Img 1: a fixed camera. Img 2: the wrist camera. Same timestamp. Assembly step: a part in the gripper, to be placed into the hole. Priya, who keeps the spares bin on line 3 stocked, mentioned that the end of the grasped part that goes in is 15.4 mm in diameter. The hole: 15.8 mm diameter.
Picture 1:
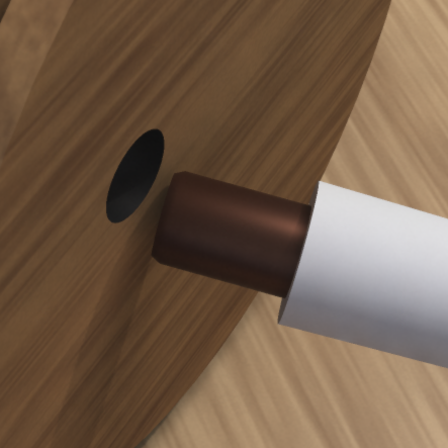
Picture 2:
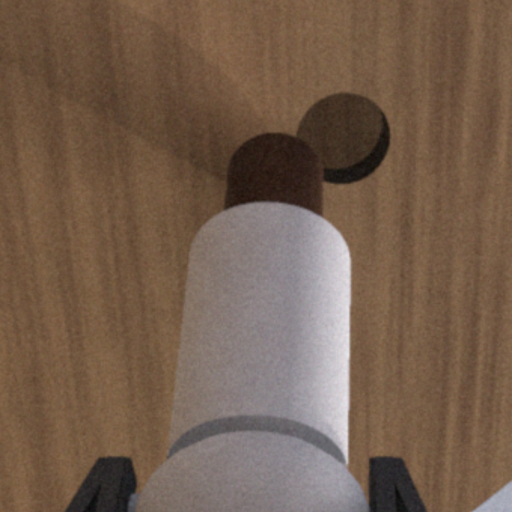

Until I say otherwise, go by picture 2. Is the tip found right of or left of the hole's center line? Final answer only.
Left
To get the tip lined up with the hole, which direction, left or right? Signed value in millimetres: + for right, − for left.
11.9
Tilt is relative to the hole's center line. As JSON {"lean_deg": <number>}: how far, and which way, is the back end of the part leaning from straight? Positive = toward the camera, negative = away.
{"lean_deg": -16}
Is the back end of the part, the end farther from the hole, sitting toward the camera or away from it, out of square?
Away from it
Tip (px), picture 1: (163, 214)
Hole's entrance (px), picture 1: (135, 176)
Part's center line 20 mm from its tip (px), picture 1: (283, 248)
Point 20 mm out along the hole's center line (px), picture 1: (247, 233)
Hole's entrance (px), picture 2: (343, 139)
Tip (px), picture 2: (276, 166)
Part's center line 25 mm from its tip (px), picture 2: (269, 275)
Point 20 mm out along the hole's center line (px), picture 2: (364, 183)
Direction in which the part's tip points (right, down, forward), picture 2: [0.00, -0.73, 0.69]
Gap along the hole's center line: 2.6 mm
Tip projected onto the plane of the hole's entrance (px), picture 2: (274, 161)
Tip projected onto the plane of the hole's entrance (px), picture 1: (149, 207)
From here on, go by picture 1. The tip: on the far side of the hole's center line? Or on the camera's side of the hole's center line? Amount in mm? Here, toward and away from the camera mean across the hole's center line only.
11.4 mm to the far side
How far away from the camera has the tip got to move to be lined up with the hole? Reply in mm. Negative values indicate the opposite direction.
-11.4
